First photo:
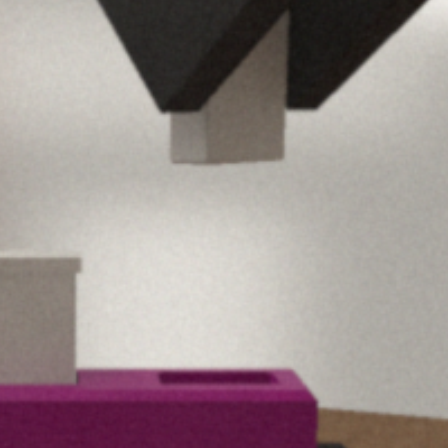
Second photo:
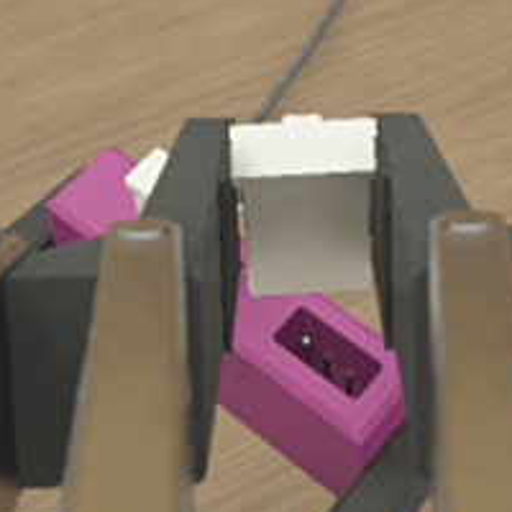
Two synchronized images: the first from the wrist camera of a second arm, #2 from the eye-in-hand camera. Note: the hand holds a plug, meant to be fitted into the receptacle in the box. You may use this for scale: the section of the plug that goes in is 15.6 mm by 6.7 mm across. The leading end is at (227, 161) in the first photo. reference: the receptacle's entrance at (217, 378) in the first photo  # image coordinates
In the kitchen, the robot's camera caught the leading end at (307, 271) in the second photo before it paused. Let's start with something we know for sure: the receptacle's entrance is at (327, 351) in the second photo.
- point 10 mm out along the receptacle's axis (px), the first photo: (219, 306)
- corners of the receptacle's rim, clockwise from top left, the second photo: (300, 304), (386, 365), (355, 402), (269, 338)
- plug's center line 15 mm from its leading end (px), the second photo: (305, 209)
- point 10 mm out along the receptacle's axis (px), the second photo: (327, 319)
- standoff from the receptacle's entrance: 30 mm
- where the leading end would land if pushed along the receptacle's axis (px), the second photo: (310, 373)
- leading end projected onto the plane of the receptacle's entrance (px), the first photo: (222, 385)
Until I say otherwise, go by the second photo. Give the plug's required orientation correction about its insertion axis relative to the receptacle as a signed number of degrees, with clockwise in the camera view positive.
42.3°
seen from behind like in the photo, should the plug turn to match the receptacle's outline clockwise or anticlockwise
clockwise
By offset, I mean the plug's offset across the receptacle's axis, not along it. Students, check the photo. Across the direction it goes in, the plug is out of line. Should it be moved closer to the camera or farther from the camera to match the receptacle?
Farther
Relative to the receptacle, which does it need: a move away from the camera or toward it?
away
